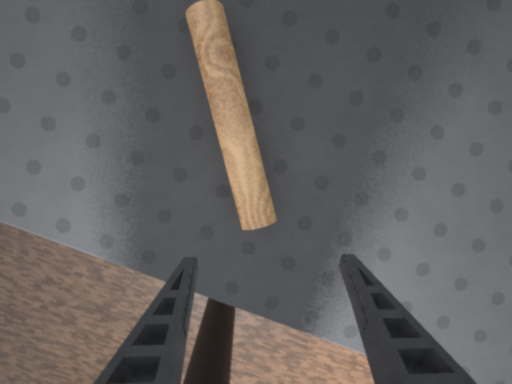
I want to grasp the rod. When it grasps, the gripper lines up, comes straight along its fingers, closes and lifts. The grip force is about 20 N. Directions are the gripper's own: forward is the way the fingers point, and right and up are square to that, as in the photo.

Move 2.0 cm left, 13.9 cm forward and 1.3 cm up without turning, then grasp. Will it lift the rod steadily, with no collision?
Yes
